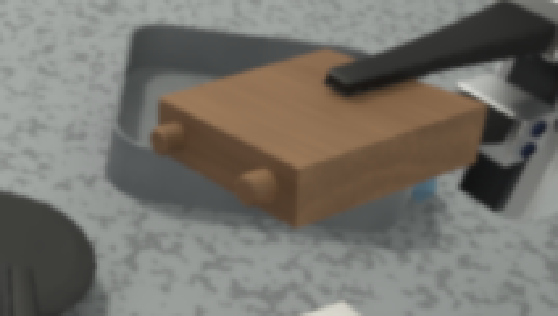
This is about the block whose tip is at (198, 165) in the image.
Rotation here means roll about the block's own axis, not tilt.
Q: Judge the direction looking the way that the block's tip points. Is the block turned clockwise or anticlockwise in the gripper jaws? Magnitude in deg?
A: 11 degrees clockwise
